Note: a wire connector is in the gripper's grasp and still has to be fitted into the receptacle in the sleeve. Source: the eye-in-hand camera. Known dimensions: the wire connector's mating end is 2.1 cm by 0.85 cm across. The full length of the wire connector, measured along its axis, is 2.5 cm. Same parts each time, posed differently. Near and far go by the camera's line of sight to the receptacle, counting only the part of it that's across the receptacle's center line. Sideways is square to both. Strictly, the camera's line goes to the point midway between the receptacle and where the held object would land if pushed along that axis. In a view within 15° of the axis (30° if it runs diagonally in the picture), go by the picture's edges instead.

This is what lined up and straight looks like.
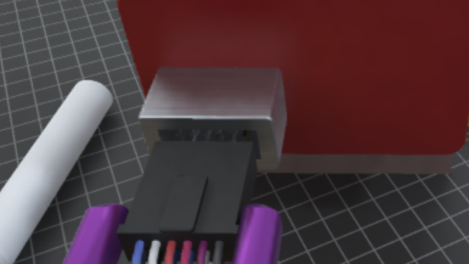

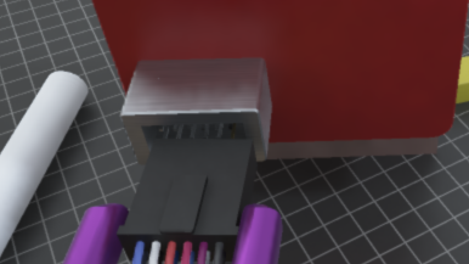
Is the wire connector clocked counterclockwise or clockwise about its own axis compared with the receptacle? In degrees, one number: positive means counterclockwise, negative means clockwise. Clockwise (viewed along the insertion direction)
0

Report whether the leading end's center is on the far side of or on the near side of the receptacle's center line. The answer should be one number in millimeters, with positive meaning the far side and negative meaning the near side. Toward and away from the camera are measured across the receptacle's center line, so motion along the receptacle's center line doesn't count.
+1.1

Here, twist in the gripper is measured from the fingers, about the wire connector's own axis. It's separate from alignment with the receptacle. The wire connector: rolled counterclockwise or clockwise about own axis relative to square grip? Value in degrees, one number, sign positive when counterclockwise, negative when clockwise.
0

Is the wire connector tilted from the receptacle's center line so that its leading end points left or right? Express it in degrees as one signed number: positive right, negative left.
+3

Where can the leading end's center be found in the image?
(207, 151)

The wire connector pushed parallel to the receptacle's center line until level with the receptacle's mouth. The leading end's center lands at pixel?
(208, 144)

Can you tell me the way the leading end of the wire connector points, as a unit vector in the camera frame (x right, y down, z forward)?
[-0.01, -0.70, 0.72]

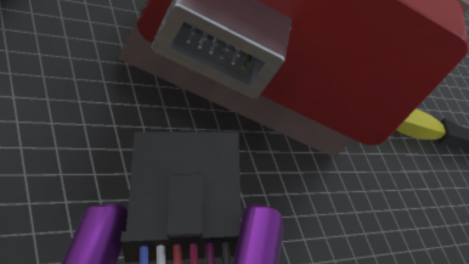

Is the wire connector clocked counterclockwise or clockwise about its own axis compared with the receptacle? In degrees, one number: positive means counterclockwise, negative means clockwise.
+22

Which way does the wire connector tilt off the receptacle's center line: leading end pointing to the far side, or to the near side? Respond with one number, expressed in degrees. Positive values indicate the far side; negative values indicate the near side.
-7

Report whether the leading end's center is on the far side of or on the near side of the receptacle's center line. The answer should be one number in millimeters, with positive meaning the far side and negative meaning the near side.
+2.4

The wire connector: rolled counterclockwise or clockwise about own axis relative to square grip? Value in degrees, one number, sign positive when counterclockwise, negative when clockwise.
-12

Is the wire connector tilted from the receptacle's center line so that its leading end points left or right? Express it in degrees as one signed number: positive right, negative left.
-13

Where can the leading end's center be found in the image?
(187, 142)

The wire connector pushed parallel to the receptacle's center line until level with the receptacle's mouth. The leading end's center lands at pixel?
(213, 61)

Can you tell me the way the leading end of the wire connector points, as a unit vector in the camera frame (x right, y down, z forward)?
[-0.17, -0.79, 0.59]

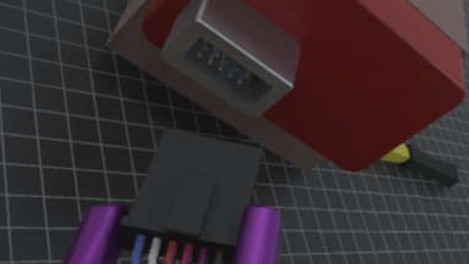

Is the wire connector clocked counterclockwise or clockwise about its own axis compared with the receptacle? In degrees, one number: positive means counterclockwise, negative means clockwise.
+30

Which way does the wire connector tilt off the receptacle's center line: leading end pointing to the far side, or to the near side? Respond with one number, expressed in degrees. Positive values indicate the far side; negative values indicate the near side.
-3

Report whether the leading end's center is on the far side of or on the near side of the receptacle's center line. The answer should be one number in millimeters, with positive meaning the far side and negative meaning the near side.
+0.8

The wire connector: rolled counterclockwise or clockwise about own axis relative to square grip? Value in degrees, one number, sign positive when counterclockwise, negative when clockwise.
-14

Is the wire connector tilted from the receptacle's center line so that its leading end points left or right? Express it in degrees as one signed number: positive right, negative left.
+2

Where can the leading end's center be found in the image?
(213, 150)

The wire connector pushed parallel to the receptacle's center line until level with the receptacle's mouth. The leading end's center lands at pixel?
(235, 78)

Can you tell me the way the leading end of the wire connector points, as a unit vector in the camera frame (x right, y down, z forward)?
[0.06, -0.71, 0.70]

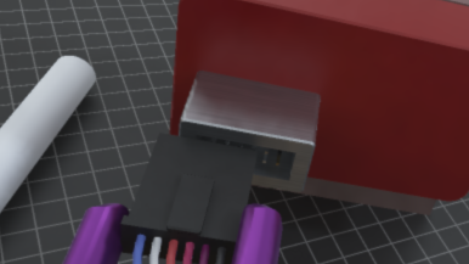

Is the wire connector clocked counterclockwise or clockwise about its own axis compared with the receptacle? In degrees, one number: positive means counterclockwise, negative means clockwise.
-1

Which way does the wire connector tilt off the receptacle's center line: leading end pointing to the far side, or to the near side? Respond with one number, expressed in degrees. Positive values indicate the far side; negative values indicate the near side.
-1

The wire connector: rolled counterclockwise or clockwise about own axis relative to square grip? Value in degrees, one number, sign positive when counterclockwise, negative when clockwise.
-15

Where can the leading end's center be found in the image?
(207, 154)

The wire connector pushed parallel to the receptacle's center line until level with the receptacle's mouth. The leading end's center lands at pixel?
(208, 153)

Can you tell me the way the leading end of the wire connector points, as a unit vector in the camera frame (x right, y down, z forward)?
[-0.01, -0.66, 0.75]

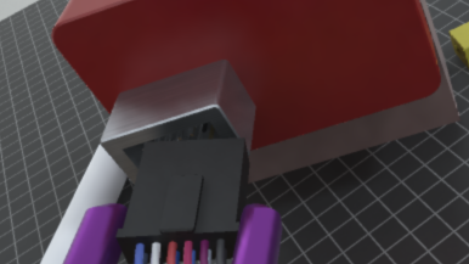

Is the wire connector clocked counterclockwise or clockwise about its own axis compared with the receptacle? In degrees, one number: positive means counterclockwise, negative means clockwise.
-19

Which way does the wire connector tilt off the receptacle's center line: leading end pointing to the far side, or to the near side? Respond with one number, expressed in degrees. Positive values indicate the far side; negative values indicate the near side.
-4

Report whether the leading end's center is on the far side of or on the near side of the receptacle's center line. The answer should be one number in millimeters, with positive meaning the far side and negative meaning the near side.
-4.0

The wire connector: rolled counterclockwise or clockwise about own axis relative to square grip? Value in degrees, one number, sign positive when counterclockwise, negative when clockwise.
0

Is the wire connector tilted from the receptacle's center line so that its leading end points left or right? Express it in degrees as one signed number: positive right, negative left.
-2

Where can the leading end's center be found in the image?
(199, 152)

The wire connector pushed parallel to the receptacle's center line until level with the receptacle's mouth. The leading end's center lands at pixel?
(201, 141)

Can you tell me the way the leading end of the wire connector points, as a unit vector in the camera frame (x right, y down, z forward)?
[-0.09, -0.69, 0.72]

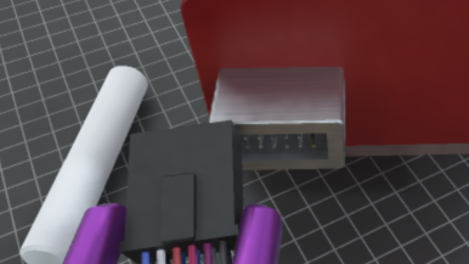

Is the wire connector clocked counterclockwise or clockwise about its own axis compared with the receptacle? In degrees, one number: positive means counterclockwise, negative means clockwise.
+5

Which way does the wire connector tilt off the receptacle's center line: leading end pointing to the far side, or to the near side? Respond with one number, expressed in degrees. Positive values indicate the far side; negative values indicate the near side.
-13

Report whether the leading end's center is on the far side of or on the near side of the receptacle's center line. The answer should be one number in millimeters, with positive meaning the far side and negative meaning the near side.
-2.2

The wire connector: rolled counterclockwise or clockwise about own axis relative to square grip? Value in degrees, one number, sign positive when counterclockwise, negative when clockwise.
+3

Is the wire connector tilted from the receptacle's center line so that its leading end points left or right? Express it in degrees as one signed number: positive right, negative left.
-9

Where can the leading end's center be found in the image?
(187, 135)

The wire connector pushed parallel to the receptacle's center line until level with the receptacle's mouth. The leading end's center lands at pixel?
(189, 128)

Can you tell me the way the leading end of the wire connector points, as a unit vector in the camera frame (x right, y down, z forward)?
[-0.14, -0.87, 0.47]
